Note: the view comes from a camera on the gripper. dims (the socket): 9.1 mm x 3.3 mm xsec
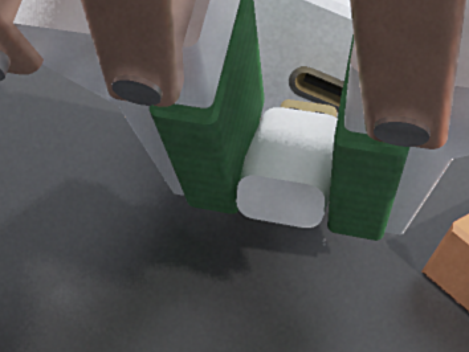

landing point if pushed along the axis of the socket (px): (314,92)
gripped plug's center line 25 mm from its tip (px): (280,201)
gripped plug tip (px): (308,109)
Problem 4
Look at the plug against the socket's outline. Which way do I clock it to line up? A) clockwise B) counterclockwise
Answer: A
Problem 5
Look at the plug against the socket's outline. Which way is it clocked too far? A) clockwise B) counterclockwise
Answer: B
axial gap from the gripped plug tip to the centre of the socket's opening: 6.0 mm
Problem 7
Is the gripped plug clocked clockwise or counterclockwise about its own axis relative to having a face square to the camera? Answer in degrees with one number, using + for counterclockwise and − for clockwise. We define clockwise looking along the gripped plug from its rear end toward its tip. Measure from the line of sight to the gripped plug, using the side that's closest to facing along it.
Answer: 9
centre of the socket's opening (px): (323,89)
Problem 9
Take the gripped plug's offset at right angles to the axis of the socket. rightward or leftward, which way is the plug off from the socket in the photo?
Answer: leftward
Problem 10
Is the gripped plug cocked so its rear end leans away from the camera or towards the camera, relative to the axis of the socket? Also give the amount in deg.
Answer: 0 deg
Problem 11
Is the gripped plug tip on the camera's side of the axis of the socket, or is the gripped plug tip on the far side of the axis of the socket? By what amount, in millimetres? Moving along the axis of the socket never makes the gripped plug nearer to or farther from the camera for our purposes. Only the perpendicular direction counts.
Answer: far side, 0.9 mm
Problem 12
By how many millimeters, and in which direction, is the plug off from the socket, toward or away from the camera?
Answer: 0.9 mm away from the camera
